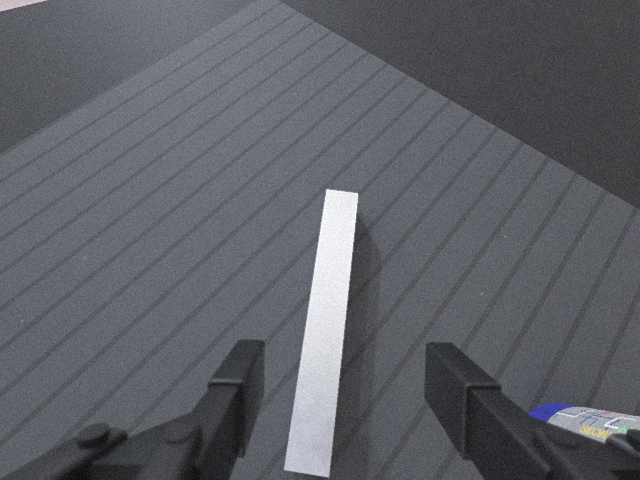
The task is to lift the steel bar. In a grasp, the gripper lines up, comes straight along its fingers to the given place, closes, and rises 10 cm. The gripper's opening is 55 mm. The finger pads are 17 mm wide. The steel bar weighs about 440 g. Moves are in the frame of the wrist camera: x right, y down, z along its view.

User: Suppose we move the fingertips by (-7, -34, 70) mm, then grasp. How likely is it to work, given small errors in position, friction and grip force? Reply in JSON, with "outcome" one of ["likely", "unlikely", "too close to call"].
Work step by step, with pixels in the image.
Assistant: Open fingertips: (275, 257) and (370, 258)
Their height above the table: 16 mm
Way in: clear.
The fingers overlap it by 8 mm from their tips.
Width at the pads: 20 mm
Once gripped, the pads press on it head-on.
Weight: about 440 g
Center of mass: (327, 310)
The pads can hold that.
Answer: {"outcome": "likely"}

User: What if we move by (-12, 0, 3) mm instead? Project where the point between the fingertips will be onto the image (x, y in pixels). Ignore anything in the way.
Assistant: (308, 366)

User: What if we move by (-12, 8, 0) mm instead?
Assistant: (310, 394)

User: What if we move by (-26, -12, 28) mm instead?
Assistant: (280, 312)
